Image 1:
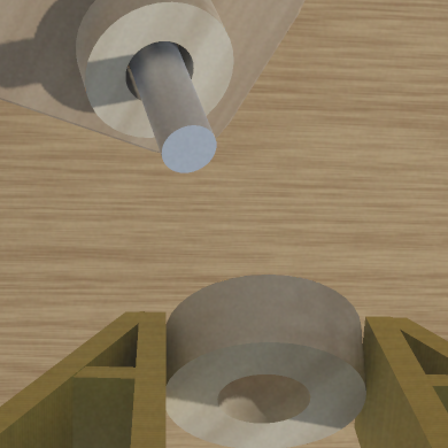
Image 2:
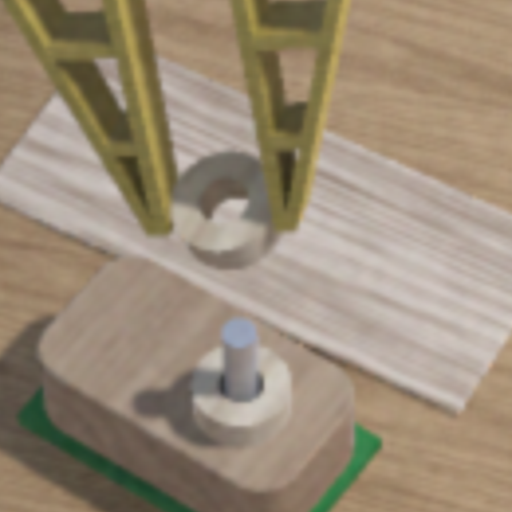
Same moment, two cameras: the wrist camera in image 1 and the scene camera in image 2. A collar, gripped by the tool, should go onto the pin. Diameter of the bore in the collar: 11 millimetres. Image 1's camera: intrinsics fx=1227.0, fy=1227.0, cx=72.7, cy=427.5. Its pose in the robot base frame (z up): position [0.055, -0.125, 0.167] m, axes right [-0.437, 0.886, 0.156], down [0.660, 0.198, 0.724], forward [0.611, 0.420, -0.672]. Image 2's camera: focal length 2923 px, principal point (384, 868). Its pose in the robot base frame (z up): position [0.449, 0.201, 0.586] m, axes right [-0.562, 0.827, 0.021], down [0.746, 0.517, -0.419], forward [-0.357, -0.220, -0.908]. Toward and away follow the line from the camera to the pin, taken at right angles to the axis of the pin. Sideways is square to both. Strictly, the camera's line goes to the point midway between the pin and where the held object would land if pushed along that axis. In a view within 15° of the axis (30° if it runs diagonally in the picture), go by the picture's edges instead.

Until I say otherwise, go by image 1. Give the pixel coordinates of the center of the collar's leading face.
(261, 332)
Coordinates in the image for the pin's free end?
(189, 149)
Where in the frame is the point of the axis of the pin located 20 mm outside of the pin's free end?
(221, 233)
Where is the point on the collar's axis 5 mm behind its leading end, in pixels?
(262, 366)
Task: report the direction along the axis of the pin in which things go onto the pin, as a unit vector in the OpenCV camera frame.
[-0.16, -0.72, 0.67]
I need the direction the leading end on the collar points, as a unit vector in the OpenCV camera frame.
[0.06, -0.86, 0.51]
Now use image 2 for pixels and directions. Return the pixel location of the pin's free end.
(239, 332)
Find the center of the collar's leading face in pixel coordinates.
(235, 221)
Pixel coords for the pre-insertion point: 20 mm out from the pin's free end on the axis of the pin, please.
(237, 281)
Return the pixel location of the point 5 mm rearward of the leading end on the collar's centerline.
(229, 210)
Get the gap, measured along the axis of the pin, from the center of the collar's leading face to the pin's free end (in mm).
41.0 mm
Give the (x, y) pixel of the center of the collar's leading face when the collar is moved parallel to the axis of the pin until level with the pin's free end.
(239, 329)
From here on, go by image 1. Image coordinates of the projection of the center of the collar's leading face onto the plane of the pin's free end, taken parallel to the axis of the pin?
(189, 144)
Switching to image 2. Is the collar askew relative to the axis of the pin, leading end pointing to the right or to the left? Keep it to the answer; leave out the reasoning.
right
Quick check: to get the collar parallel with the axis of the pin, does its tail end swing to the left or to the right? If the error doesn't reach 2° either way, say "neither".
right
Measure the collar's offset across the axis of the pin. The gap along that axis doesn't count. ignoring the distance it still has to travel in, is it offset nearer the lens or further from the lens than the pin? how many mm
further from the lens, 0.9 mm
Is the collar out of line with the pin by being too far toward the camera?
No
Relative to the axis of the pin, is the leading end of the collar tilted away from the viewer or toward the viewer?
away
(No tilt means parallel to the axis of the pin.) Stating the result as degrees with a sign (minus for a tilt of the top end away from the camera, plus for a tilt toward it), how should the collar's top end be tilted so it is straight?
-10°
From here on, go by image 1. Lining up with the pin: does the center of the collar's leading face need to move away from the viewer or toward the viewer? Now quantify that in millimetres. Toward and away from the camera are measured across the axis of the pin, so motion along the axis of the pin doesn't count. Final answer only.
away, 0.9 mm
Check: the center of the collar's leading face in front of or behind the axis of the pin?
in front
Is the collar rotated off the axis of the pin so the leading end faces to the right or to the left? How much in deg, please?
right, 16°
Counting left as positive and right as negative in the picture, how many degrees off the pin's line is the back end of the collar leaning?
16°
